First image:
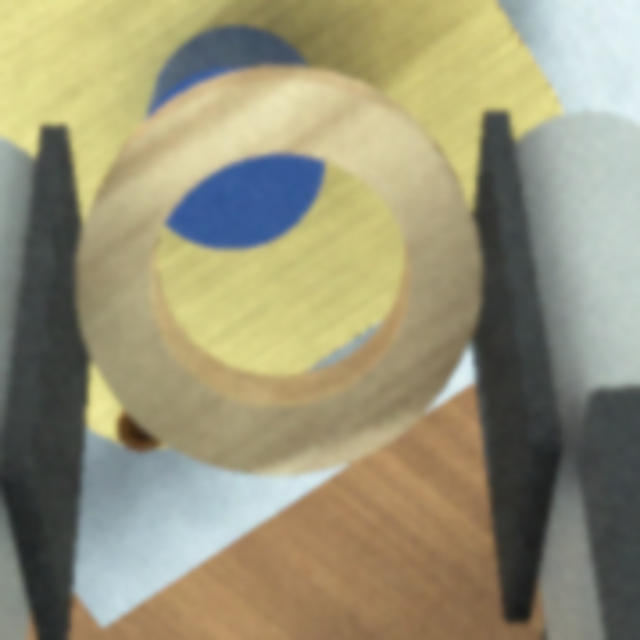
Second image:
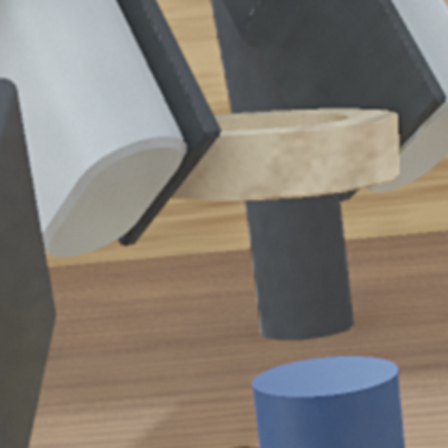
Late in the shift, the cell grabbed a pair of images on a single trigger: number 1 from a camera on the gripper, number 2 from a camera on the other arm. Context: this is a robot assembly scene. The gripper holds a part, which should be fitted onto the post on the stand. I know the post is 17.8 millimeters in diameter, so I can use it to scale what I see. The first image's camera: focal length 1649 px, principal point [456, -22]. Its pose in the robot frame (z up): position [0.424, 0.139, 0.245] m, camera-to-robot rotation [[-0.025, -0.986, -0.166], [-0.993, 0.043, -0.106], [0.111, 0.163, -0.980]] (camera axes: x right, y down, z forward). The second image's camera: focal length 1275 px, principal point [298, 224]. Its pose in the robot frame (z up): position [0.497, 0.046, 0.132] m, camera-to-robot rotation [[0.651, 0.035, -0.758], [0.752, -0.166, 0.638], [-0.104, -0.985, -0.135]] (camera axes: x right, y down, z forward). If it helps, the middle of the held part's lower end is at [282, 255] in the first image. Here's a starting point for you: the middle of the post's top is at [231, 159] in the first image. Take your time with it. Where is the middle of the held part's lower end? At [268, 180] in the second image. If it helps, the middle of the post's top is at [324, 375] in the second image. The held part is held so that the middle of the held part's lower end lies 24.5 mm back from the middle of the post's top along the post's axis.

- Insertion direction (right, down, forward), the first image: [-0.11, -0.16, 0.98]
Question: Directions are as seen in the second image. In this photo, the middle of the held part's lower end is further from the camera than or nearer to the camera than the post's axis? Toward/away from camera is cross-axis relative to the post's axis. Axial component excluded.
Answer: Nearer
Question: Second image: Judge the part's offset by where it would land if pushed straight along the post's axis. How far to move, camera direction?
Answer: 1.8 mm away from the camera.
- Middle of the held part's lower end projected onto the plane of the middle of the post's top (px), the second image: [289, 383]
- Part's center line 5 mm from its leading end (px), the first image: [281, 273]
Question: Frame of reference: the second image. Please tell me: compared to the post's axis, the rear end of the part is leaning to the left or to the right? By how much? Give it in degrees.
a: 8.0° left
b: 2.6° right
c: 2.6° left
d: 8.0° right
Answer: b
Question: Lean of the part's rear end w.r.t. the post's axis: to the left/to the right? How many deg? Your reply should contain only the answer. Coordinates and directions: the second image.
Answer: 2.6° right
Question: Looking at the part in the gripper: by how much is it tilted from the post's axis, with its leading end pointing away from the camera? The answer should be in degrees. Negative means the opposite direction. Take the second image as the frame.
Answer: 1.6
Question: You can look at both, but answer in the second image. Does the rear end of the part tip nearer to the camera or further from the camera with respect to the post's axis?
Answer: Nearer
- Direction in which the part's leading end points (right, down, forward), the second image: [0.06, 0.99, 0.16]
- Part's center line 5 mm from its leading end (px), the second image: [265, 138]
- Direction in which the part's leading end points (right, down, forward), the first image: [-0.09, -0.11, 0.99]
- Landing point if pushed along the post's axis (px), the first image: [280, 171]
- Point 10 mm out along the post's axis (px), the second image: [316, 294]
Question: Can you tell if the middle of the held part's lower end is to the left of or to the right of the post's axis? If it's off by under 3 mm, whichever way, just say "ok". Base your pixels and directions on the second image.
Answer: Left
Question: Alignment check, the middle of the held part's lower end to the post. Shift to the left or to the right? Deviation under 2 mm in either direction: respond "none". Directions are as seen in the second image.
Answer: Right
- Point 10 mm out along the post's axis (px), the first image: [229, 190]
